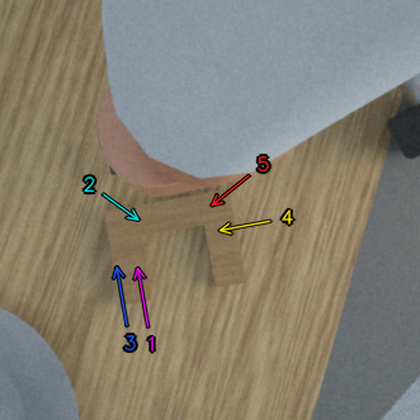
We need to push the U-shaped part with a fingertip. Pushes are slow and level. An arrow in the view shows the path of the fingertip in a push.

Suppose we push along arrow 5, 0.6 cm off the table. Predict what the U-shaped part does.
It slides along with almost no turn.
